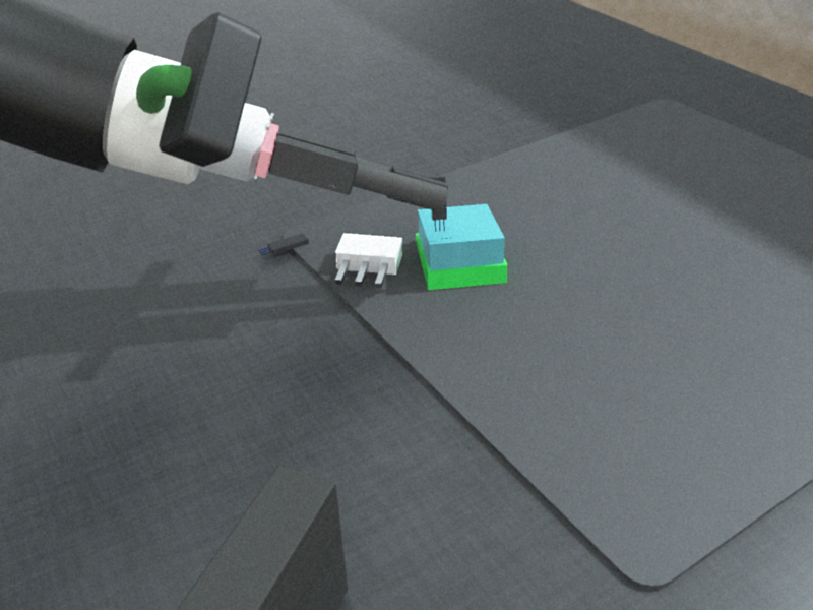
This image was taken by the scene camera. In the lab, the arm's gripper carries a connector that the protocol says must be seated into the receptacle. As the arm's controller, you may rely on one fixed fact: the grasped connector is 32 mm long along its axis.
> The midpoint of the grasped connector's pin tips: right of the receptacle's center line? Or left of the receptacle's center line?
Left
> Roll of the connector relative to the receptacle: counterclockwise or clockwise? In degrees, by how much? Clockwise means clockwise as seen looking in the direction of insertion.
Hard to tell from this view: probably between 24° clockwise and 23° counterclockwise. I'd look again from closer, or from another side.
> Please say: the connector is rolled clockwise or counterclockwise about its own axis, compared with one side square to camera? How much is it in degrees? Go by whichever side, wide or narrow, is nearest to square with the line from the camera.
Unclear from this view: somewhere between 17° clockwise and 30° counterclockwise. I'd look again from closer, or from another side.
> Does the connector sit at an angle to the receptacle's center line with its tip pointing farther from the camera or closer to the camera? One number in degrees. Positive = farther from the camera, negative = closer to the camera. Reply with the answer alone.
-10
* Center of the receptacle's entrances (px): [446, 238]
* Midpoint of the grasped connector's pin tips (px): [440, 231]
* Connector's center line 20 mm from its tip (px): [438, 197]
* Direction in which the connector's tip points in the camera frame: [0.06, 0.94, 0.35]
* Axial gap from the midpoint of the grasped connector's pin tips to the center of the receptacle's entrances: 5.7 mm
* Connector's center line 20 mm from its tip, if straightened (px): [439, 199]
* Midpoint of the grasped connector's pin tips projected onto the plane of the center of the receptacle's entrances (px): [440, 240]
